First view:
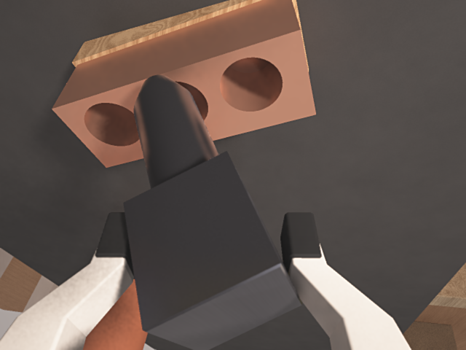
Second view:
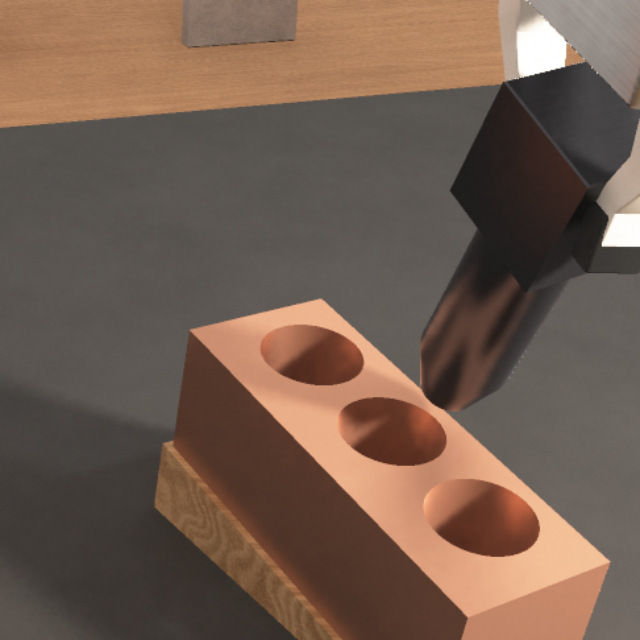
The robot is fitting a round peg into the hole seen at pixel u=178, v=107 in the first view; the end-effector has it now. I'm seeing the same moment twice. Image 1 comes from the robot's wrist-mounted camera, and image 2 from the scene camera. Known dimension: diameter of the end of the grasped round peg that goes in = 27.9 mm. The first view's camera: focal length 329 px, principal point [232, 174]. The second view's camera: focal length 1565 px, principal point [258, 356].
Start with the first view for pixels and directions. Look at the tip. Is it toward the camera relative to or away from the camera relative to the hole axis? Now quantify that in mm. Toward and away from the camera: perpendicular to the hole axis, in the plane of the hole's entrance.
Toward, 14.8 mm

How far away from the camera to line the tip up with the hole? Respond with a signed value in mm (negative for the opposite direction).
+14.8

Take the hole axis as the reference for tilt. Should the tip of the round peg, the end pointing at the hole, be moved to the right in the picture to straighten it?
Yes

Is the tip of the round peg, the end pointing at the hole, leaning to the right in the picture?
No

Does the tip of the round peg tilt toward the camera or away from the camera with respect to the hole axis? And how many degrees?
Away, 7 degrees

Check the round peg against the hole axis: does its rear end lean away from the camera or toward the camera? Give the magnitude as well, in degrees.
Toward, 7 degrees

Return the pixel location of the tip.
[158, 90]

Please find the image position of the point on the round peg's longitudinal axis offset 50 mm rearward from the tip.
[181, 159]

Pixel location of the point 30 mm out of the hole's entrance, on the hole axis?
[172, 145]

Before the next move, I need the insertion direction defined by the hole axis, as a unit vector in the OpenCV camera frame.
[0.00, -0.75, 0.66]

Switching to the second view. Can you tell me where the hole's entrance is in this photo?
[391, 430]

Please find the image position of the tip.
[447, 387]

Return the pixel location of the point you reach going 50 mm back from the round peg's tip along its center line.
[508, 281]

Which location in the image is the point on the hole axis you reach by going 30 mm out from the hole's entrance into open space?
[412, 346]

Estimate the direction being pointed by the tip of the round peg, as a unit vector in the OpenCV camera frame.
[-0.23, 0.58, 0.78]

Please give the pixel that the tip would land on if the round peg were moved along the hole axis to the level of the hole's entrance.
[440, 414]

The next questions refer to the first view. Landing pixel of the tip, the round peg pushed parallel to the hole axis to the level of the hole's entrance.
[161, 78]

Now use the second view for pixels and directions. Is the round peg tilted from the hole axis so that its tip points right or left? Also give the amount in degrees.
Left, 9 degrees

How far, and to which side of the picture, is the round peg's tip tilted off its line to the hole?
9° to the left

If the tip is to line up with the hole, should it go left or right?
Left

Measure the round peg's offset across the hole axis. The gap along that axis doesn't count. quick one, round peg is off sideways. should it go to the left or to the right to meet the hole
to the left
